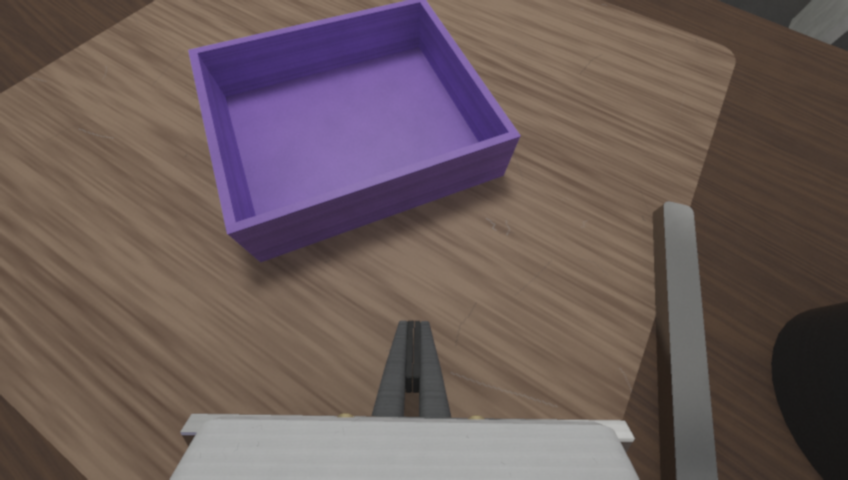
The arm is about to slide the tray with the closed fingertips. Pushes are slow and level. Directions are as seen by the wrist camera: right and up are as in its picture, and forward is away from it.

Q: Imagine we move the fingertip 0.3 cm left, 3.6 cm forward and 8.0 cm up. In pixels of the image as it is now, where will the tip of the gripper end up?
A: (410, 157)

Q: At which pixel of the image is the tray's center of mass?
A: (352, 122)

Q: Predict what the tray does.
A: It slides, and turns counterclockwise by about 10° (seen from above).

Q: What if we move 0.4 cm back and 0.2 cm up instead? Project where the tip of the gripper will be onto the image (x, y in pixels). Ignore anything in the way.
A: (413, 325)
